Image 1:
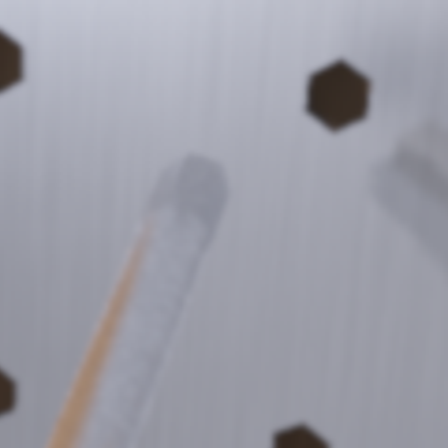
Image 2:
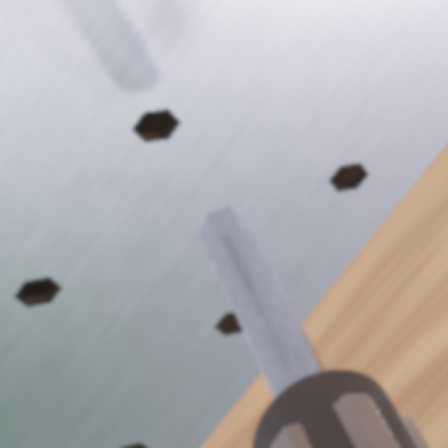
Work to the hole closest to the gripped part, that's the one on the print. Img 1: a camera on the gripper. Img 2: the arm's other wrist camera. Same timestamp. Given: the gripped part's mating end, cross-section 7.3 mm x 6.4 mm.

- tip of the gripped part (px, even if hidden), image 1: (196, 180)
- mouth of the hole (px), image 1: (337, 96)
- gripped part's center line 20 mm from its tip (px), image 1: (148, 301)
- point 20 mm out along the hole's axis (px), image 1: (265, 143)
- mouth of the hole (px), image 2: (156, 125)
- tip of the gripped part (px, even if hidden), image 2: (221, 225)
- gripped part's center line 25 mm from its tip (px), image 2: (257, 297)
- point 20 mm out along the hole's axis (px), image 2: (179, 207)
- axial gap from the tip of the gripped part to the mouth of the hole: 26 mm
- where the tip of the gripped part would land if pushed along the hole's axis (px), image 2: (189, 121)
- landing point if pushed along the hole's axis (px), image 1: (293, 117)

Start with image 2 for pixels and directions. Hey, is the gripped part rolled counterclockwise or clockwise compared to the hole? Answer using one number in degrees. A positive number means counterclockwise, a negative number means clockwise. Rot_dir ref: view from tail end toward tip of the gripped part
11

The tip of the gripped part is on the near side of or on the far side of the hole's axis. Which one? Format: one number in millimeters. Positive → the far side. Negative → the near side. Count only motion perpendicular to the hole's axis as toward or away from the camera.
1

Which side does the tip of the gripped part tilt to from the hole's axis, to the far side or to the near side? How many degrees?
21° to the far side

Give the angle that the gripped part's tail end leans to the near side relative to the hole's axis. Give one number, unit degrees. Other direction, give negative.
21
